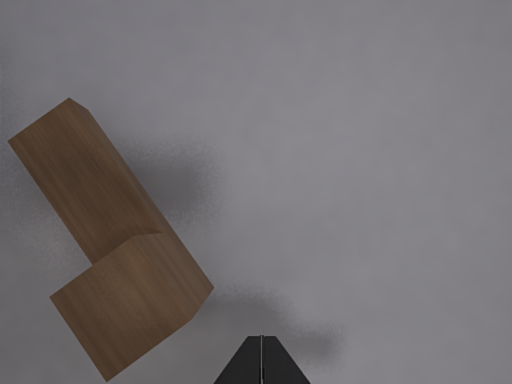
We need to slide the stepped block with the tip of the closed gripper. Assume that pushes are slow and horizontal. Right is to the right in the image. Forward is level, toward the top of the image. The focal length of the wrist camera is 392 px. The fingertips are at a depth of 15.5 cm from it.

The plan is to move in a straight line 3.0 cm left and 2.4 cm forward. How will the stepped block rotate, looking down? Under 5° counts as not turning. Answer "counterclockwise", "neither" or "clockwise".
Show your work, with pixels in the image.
The push goes from (261, 350) to (187, 289).
In the image, it goes mostly left.
The center of mass is at (123, 244). Projected to the push's height, it's at (132, 243).
The push's line passes through the center of mass.
Pushing left, through the center of mass, slides it with almost no turn.
Answer: neither

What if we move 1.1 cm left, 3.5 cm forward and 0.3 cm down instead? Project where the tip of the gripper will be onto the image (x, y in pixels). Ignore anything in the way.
(235, 261)
